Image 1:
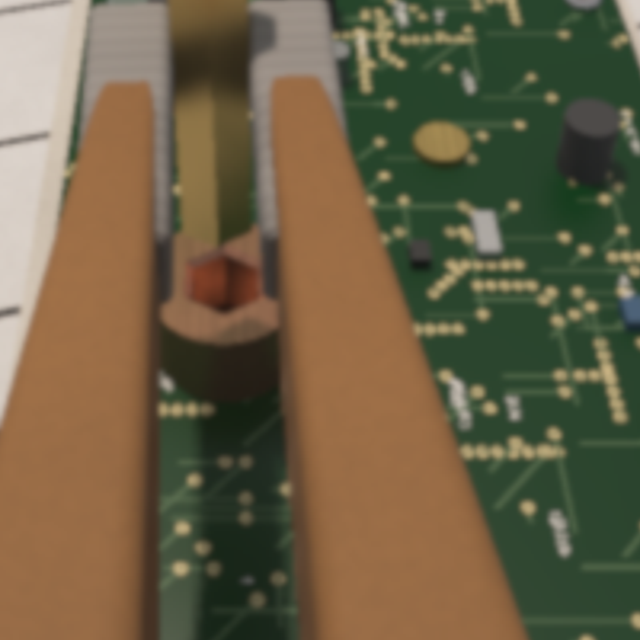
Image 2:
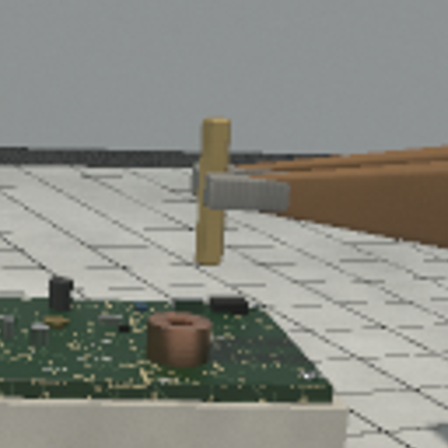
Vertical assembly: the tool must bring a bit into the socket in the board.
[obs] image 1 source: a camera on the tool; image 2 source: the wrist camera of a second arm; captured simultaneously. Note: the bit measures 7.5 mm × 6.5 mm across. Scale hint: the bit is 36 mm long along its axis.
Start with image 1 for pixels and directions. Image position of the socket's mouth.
(224, 279)

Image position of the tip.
(217, 221)

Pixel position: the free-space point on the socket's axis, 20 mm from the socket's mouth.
(221, 143)

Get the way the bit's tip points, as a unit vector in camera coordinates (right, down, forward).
[0.02, 0.79, 0.61]

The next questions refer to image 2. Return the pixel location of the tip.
(208, 263)

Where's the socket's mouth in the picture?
(180, 320)

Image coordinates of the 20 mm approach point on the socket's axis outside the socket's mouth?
(186, 245)

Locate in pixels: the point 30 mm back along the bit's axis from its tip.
(215, 144)

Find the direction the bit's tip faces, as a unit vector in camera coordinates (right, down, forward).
[-0.06, 0.92, 0.39]

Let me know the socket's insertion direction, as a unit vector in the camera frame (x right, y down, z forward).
[-0.10, 0.92, 0.38]

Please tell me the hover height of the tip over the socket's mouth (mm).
16 mm

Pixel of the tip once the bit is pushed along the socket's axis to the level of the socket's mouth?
(203, 322)

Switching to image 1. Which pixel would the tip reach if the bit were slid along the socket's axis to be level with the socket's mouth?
(220, 326)

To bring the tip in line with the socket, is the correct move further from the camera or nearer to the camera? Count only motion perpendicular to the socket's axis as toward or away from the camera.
further

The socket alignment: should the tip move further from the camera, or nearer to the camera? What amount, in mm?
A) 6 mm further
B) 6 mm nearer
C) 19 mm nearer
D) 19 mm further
A

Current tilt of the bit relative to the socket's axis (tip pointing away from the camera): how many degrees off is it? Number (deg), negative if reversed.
-2

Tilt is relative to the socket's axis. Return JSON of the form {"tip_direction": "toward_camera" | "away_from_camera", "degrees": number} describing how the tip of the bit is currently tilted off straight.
{"tip_direction": "toward_camera", "degrees": 2}

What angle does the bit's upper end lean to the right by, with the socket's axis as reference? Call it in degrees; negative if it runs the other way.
0

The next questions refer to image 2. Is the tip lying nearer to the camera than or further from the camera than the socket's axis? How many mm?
further, 1 mm

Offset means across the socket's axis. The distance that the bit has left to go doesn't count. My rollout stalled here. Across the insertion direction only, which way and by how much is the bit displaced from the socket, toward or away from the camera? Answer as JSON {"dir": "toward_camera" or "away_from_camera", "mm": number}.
{"dir": "away_from_camera", "mm": 1}
